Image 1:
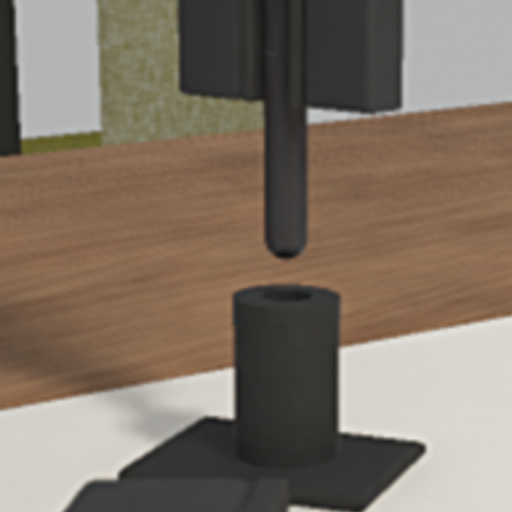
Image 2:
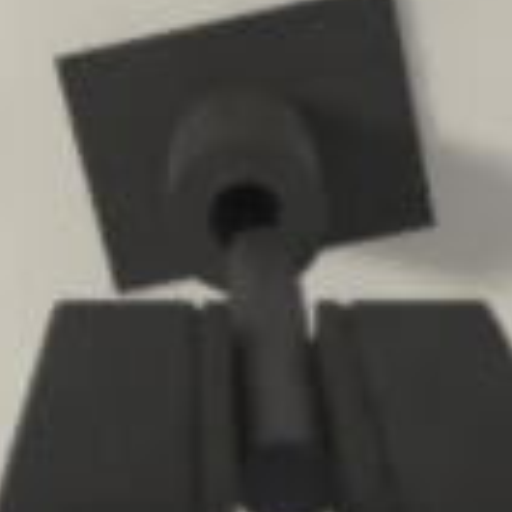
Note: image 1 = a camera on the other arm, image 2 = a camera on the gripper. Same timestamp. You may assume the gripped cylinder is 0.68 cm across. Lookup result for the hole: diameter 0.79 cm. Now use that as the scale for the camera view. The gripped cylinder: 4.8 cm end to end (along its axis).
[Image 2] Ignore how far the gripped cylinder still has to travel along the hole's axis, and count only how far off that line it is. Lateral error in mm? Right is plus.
1.0 mm
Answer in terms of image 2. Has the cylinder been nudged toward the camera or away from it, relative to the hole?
Away from it
